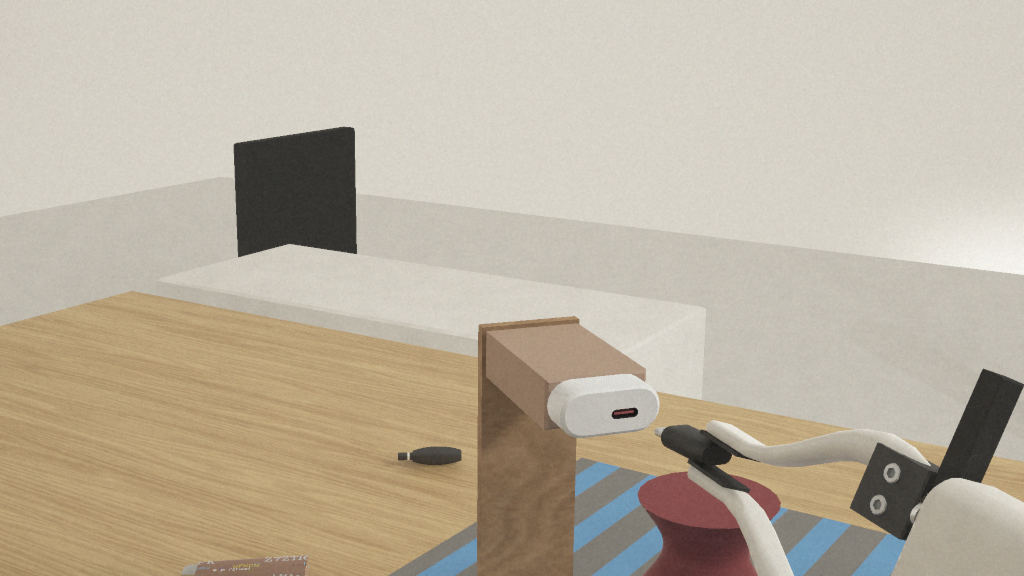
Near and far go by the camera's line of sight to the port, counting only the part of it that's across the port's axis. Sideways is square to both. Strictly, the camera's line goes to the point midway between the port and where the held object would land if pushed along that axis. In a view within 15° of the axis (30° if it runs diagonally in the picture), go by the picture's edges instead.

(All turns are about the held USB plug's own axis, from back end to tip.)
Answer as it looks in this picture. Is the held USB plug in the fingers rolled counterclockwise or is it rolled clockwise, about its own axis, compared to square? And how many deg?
21° counterclockwise
